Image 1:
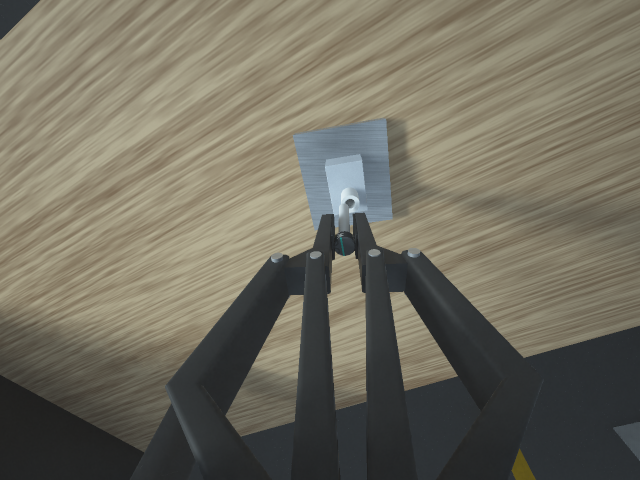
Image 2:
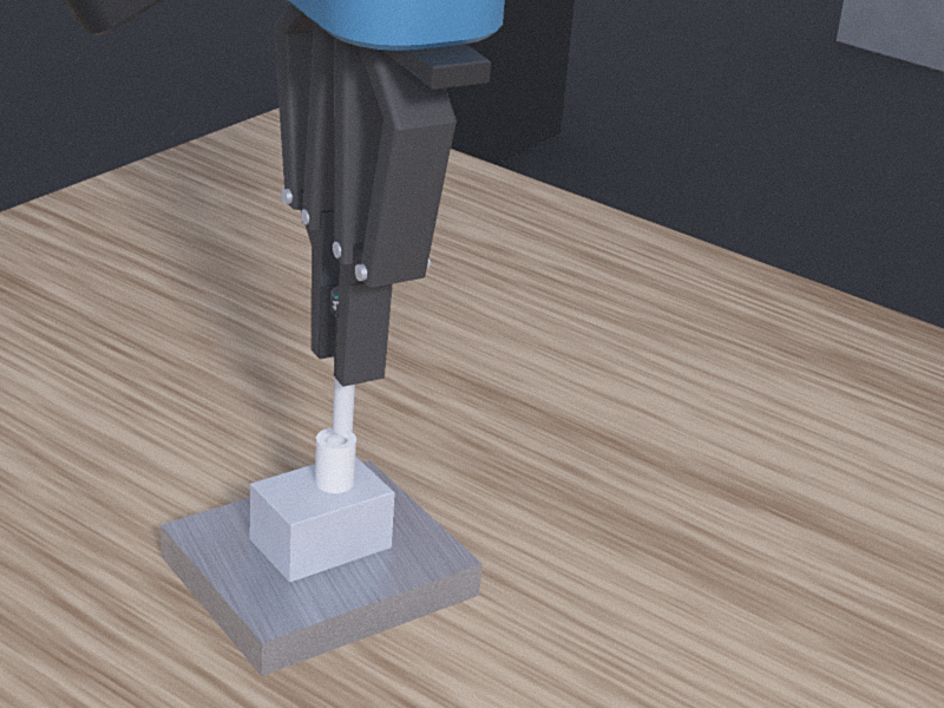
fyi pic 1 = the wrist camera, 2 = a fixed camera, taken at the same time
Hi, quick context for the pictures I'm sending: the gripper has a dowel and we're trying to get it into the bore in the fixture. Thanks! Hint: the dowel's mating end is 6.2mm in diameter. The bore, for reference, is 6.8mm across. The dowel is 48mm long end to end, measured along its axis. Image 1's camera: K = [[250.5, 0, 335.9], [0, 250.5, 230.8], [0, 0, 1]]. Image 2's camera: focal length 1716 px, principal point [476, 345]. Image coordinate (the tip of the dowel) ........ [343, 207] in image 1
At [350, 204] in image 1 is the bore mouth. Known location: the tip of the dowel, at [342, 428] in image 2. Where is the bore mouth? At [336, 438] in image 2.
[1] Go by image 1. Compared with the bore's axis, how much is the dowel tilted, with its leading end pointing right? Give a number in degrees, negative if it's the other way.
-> 1
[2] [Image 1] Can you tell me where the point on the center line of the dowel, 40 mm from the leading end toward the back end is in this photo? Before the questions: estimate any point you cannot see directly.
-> [344, 238]
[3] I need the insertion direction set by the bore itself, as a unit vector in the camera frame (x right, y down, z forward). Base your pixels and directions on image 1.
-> [0.01, -0.47, 0.88]
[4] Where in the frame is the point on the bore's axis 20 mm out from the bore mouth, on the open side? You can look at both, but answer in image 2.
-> [338, 383]
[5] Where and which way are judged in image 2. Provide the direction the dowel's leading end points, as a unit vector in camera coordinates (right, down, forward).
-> [-0.08, 0.86, 0.50]
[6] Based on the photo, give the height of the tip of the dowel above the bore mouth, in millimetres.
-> 6.2 mm
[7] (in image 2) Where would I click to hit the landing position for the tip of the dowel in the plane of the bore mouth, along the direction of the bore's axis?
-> [341, 445]
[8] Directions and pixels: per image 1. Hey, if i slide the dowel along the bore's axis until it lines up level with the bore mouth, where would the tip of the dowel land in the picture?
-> [343, 204]
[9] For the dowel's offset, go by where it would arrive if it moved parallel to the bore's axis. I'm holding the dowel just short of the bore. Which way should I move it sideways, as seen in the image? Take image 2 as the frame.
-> Left.
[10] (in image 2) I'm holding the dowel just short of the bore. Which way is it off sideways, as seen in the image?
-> Right.
